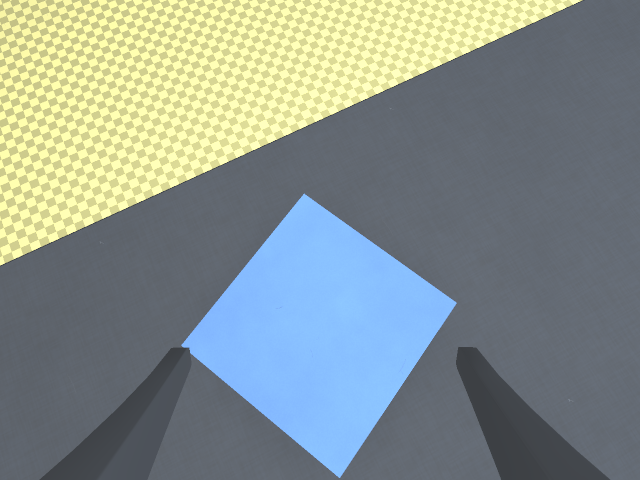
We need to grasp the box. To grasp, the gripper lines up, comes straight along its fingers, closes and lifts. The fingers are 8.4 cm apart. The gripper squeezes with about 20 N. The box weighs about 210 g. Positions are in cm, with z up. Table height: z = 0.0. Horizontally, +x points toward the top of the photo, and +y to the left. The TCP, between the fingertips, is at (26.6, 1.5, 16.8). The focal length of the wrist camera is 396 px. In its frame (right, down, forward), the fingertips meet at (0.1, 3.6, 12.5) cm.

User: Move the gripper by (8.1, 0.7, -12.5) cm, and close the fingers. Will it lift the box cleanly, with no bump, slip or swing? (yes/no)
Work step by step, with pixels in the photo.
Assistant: Open fingertips: (250, 221) and (375, 221)
Their height above the table: 4.3 cm
Way in: clear.
The fingers overlap it by 2.7 cm from their tips.
They meet a corner or a slope.
That's too steep for friction to hold.
Answer: no

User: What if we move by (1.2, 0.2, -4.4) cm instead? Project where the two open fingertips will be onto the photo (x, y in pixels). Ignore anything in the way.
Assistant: (221, 322) and (416, 321)

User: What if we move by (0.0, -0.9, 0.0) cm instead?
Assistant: (217, 355) and (484, 355)
